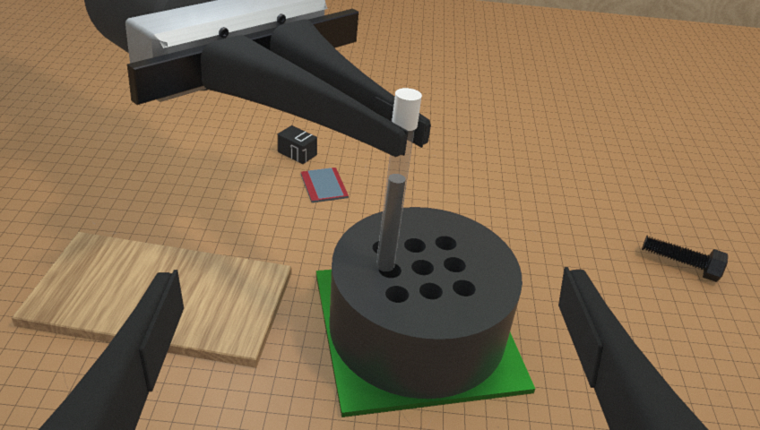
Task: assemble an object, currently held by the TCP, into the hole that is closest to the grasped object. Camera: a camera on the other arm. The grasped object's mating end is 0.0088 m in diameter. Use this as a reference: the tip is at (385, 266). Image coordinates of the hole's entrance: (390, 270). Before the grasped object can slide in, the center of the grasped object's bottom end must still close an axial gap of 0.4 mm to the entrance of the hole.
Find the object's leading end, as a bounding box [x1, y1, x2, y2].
[376, 260, 393, 271]

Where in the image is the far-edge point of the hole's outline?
(390, 262)

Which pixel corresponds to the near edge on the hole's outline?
(389, 278)

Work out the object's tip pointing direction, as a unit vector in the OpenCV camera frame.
[-0.10, 0.81, 0.58]

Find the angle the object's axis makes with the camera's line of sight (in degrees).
50°

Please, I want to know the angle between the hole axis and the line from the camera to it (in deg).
47°

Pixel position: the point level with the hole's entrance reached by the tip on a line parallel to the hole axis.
(385, 266)

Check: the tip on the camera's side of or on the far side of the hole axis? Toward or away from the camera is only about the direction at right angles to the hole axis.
far side

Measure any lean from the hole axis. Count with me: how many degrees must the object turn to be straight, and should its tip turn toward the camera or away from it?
3 degrees, away from the camera.

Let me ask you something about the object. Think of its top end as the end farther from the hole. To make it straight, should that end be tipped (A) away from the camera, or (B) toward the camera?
B

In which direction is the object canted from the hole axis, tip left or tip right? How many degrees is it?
left, 1°

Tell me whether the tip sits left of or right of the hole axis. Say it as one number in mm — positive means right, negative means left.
-2
